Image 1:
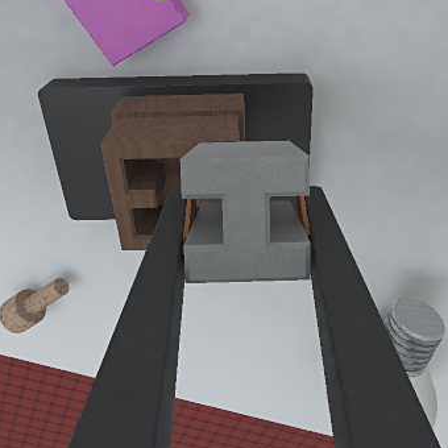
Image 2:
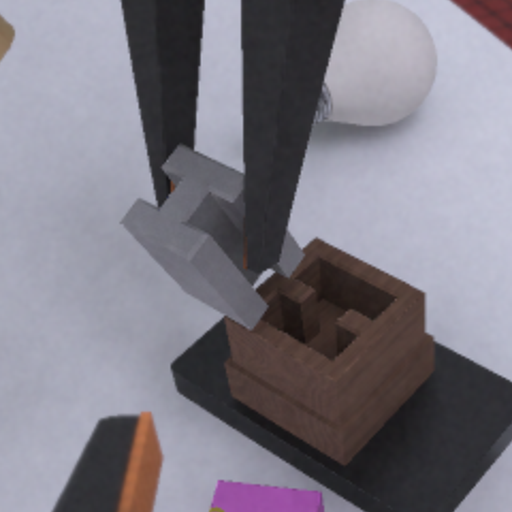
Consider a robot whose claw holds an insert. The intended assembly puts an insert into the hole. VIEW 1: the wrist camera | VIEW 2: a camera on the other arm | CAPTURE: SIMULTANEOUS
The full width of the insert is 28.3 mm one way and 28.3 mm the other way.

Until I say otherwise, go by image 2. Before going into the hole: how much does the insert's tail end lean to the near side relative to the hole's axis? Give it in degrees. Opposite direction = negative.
15
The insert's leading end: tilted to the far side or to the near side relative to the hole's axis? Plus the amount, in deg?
15° to the far side
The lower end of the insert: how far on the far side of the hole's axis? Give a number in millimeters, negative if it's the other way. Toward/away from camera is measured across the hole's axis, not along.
11.7
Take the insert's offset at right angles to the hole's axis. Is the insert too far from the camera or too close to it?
Too far from the camera, by 11.7 mm.
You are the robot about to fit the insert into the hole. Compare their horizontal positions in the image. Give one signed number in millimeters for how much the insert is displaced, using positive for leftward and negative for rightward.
+22.8 mm
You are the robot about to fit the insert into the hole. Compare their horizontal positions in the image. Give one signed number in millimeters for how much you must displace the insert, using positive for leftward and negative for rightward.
-22.8 mm
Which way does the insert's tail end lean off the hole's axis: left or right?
Left
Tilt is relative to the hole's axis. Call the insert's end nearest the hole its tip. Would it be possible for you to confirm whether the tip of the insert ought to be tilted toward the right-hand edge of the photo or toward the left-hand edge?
It ought to be tilted toward the left-hand edge.
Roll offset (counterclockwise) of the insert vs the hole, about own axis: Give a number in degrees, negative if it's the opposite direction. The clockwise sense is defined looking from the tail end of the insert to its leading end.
0
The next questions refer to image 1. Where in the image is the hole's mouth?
[175, 199]
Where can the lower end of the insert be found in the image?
[245, 185]
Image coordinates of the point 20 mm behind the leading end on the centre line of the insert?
[245, 197]
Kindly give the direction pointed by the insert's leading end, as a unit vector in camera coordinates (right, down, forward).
[-0.01, -0.11, 0.99]
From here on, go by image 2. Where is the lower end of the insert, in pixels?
[245, 275]
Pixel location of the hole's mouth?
[325, 303]
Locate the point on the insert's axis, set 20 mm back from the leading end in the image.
[220, 244]
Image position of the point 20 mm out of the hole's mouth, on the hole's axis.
[320, 255]
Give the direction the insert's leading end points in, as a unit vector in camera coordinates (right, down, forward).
[0.23, 0.41, 0.88]
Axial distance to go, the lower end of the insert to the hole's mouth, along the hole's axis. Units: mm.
5.2 mm
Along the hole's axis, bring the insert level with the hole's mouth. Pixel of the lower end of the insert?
[247, 287]
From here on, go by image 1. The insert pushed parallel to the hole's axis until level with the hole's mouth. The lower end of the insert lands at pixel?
[245, 176]
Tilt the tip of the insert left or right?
Left
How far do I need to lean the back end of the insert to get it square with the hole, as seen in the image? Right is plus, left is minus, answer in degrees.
3°
